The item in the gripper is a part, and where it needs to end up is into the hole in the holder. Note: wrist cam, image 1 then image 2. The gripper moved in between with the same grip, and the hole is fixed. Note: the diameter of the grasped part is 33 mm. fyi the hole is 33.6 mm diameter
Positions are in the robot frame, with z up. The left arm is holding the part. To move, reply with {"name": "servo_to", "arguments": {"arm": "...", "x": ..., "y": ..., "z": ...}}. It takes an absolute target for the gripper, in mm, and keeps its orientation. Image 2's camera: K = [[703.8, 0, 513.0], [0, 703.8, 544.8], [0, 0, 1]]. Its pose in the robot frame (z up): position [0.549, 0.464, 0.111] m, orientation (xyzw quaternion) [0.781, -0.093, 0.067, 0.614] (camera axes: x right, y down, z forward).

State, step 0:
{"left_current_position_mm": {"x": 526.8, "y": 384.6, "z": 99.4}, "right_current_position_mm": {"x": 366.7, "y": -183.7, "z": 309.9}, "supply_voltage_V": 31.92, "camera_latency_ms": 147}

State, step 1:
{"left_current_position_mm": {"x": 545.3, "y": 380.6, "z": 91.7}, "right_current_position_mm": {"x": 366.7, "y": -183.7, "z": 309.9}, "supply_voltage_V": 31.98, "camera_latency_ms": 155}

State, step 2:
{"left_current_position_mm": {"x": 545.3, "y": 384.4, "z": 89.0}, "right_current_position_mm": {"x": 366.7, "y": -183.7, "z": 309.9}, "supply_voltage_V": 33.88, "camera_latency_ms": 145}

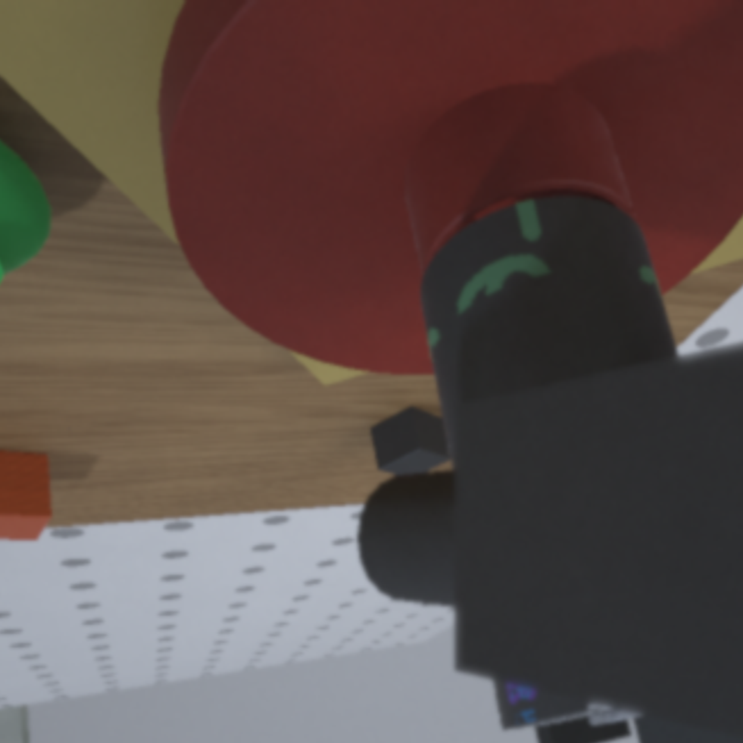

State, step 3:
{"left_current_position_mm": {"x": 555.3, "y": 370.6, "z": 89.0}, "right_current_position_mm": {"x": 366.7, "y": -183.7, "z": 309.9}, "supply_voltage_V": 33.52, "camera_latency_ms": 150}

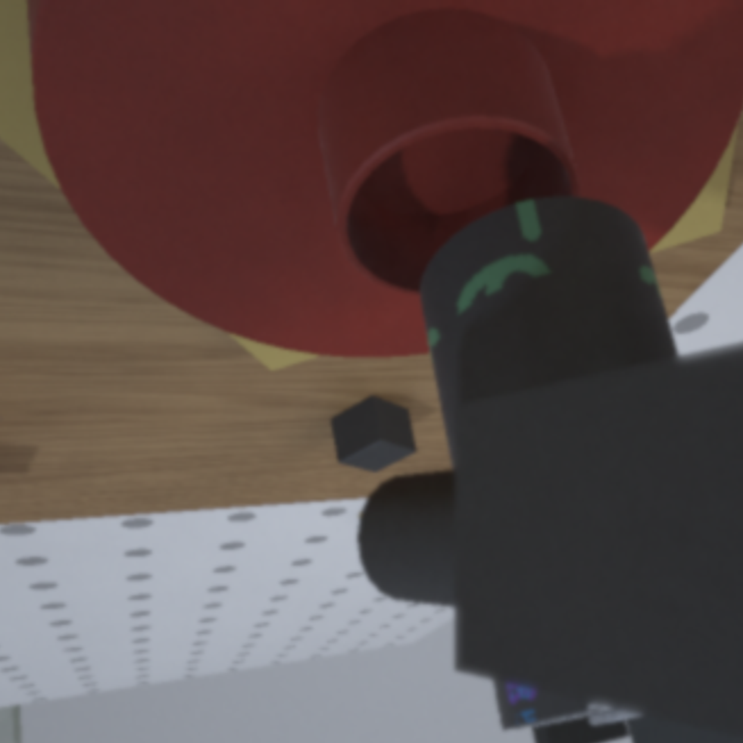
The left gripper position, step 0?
{"x": 526.8, "y": 384.6, "z": 99.4}
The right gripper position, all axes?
{"x": 366.7, "y": -183.7, "z": 309.9}
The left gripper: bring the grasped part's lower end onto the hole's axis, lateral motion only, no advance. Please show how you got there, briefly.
Now at {"x": 555.3, "y": 370.6, "z": 89.0}
Move by {"x": -8.1, "y": 0.4, "z": 0.0}
x: 555.3 - 8.1 = 547.2
y: 370.6 + 0.4 = 371.0
z: 89.0 + 0.0 = 89.0
Final answer: {"name": "servo_to", "arguments": {"arm": "left", "x": 547.2, "y": 371.0, "z": 89.0}}
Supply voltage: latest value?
33.52 V
